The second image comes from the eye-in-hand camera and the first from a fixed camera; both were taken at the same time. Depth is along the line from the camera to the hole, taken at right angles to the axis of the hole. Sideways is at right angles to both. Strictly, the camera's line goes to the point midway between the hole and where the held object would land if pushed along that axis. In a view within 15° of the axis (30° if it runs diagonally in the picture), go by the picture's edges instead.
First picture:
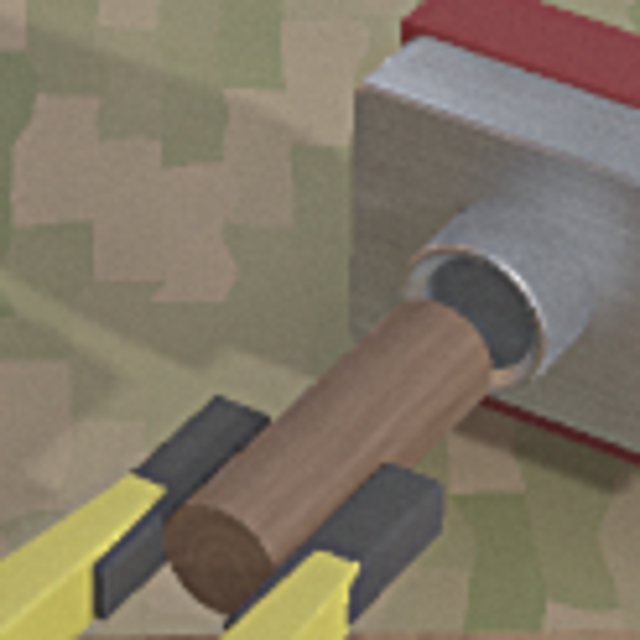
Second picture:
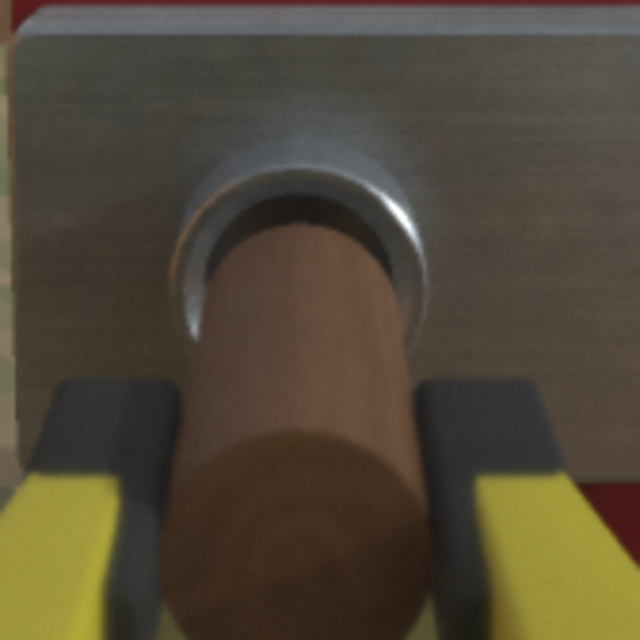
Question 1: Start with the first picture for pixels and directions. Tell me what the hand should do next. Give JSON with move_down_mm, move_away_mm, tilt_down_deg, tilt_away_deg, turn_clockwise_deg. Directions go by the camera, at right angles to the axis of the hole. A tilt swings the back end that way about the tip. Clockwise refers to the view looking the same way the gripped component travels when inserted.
{"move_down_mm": -0.1, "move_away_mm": 0.0, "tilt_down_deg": 0, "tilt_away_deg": 0, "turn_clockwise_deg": 0}

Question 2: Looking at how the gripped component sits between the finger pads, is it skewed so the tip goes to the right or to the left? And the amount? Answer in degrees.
0 degrees
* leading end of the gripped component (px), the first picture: (437, 354)
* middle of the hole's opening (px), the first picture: (471, 320)
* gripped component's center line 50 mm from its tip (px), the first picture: (224, 558)
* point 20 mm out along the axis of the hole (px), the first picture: (391, 397)
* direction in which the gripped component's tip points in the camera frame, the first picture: [0.47, -0.45, 0.76]
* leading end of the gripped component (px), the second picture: (299, 320)
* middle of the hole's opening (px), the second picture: (298, 292)
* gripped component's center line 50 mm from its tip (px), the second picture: (296, 555)
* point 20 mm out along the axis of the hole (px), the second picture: (298, 360)
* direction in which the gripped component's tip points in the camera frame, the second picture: [0.01, -0.21, 0.98]
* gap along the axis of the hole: 8.7 mm
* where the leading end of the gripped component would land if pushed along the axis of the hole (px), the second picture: (299, 292)
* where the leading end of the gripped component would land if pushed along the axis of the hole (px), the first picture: (471, 321)
